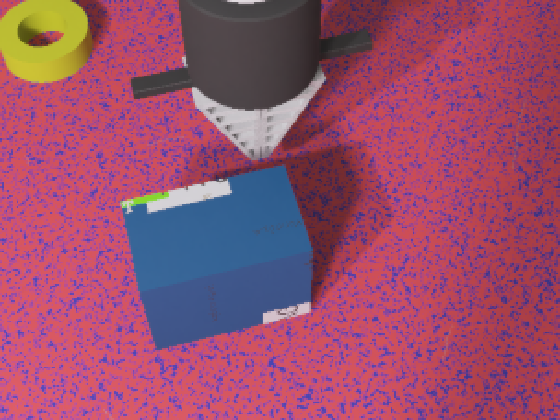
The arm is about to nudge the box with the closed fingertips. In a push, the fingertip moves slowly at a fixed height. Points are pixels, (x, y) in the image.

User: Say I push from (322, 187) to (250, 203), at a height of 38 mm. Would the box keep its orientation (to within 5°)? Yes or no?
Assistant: No
